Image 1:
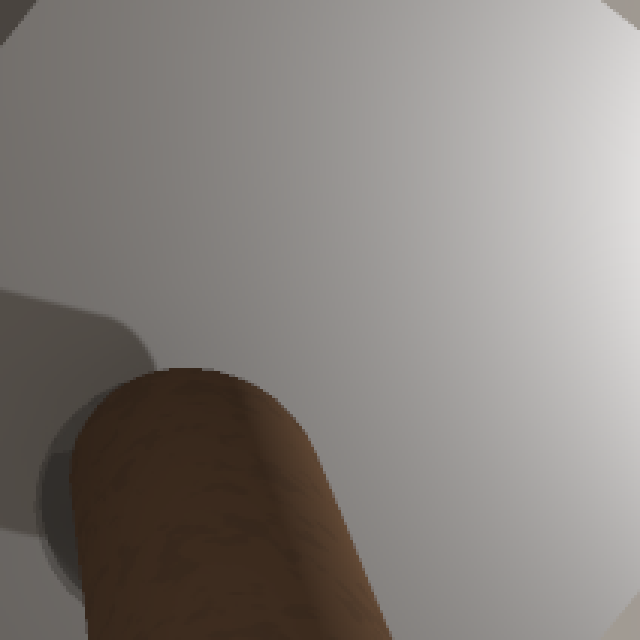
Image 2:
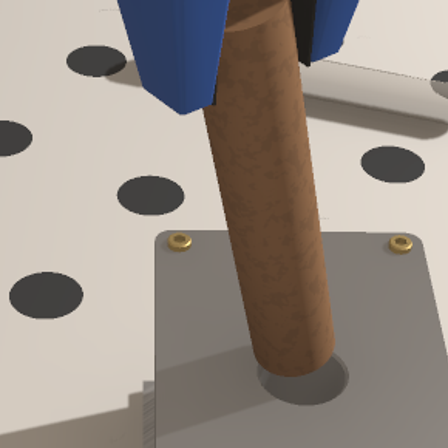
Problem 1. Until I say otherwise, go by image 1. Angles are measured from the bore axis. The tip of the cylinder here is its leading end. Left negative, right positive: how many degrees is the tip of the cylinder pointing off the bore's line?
14.3°
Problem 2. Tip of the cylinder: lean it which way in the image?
Left
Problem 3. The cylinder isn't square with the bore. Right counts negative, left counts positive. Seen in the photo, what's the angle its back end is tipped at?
14.3°
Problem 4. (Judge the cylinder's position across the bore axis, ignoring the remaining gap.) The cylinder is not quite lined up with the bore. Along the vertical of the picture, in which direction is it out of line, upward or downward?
Upward
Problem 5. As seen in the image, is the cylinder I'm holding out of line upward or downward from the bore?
upward
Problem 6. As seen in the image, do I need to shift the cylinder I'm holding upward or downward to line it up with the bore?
downward
